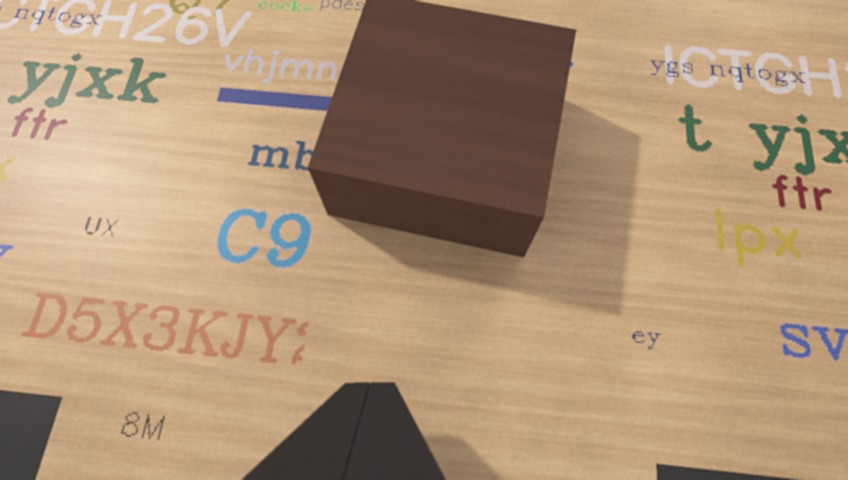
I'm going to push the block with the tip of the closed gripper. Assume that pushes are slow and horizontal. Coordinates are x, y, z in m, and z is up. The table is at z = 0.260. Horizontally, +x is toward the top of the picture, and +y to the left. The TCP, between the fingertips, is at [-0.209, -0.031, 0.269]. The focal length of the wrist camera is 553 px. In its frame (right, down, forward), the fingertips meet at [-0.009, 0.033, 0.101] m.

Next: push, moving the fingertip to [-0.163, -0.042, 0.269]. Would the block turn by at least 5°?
No.

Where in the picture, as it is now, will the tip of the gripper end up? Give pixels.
[429, 194]

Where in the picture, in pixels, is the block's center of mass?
[446, 126]

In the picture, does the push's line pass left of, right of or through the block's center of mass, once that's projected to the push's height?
Through it
